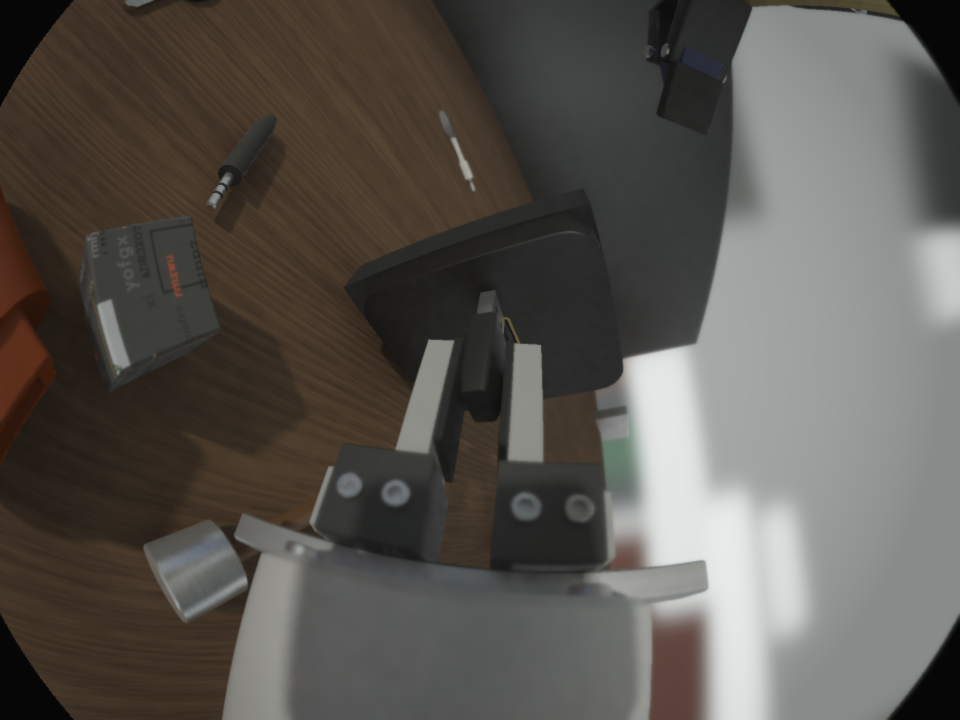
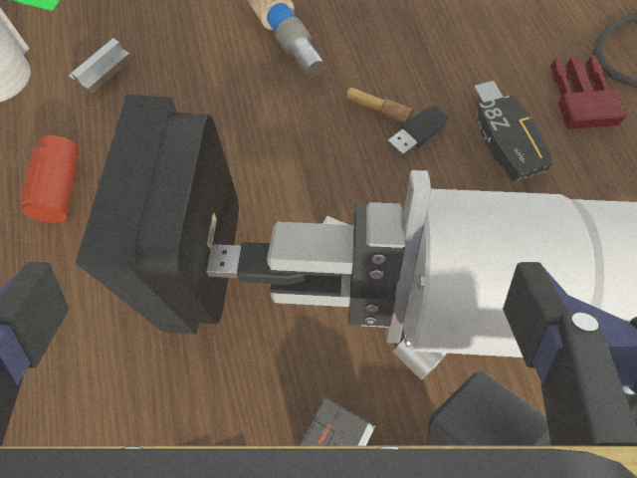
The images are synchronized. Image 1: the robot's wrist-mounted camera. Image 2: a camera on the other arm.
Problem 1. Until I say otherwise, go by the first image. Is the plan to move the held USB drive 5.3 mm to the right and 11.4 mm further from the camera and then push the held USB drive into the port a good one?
No. Roll the held USB drive 7 deg anticlockwise, as seen from its tail end. Then make that move, and slide it straight in.

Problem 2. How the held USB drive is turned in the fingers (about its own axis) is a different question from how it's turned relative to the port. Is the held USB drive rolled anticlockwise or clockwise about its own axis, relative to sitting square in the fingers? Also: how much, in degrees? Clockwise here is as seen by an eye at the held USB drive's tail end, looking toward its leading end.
14 deg anticlockwise

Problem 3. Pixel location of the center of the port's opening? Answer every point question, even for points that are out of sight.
(506, 335)

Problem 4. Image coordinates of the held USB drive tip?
(492, 307)

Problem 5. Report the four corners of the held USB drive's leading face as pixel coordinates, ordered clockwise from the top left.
(480, 292), (495, 289), (504, 321), (490, 323)

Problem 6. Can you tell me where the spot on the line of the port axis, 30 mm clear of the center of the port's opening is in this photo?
(496, 410)

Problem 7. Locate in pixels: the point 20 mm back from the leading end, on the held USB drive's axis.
(486, 353)

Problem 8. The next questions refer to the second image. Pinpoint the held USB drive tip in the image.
(209, 260)

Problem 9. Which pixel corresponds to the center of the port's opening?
(212, 231)

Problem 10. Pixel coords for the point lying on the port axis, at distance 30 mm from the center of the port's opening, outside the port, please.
(286, 236)

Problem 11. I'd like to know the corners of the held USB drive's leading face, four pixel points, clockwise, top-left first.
(211, 243), (213, 249), (208, 276), (205, 271)

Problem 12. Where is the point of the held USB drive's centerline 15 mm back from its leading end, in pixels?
(248, 262)

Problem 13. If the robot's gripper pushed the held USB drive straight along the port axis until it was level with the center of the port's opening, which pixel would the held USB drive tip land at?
(206, 259)

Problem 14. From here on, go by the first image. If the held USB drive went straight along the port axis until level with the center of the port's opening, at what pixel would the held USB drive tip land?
(493, 304)
